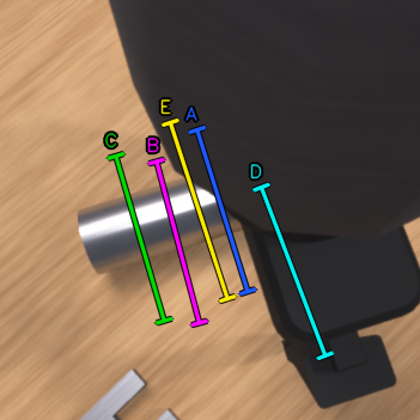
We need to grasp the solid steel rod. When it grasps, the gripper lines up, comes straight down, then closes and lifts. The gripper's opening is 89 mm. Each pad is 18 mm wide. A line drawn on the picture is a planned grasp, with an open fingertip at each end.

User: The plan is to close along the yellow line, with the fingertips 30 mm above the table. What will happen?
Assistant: It slips out of the fingers as they lift.
